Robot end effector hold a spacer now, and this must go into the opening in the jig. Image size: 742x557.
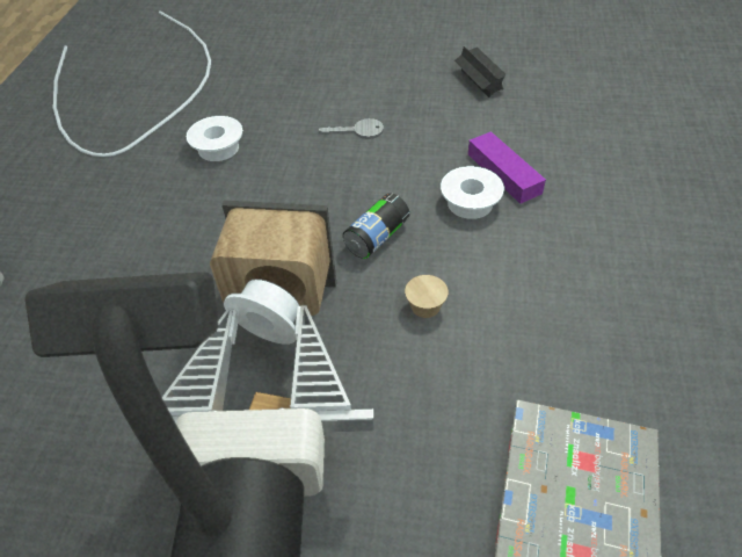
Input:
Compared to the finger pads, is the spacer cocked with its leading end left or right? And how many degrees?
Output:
Right, 24°

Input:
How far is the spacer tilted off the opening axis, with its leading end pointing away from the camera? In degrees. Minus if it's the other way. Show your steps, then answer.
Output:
If it were straight, the spacer would be seen about 54° from end-on
It's seen about 66° from end-on
Its back end leans 66 - 54 = 12° away from the camera, so its leading end points towards the camera
=> -12

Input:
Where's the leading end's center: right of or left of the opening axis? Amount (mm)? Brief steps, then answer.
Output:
Leading end at (273, 298), opening at (275, 286)
Gap along the axis ≈ 7.6 mm
Pushed straight in, it lands at (276, 288)
Its miss has a component of 1.3 px right
Scale that way ≈ 1.62 px/mm
Offset = 1.3 / 1.62 = 0.8 mm
=> Right, 0.8 mm

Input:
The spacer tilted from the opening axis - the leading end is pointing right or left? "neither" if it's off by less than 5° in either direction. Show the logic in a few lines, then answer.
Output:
Leading end at (273, 298)
10 mm back along its center line: (265, 311)
If it were straight, that would be at (269, 311)
The difference has a component of 3.9 px left
At about 1.66 px/mm, that's 3.9 / 1.66 = 2.3 mm
Its back end leans asin(2.3 / 10) = 13° that way, so its leading end points right
=> Right
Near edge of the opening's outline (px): (280, 267)
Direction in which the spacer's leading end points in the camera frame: [0.38, -0.78, 0.50]
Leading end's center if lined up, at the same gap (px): (272, 295)
